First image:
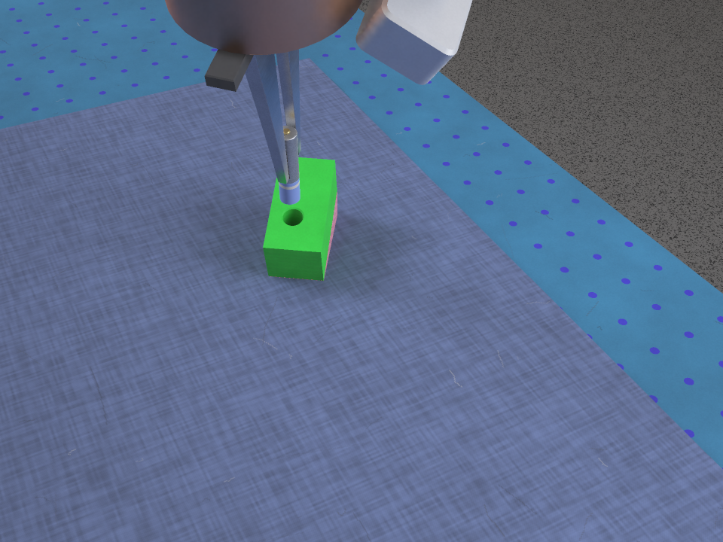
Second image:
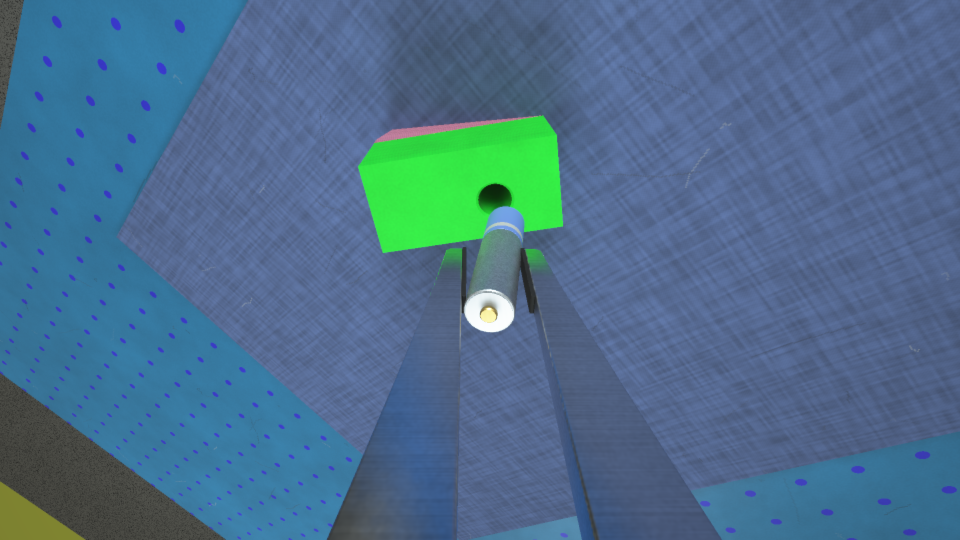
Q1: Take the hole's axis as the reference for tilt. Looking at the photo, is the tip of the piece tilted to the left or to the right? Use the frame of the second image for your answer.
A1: To the right.
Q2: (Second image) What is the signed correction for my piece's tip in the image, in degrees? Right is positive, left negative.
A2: -9°
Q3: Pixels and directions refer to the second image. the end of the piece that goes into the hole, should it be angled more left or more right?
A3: left
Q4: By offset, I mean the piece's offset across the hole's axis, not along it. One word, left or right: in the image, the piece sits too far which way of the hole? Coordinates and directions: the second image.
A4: right
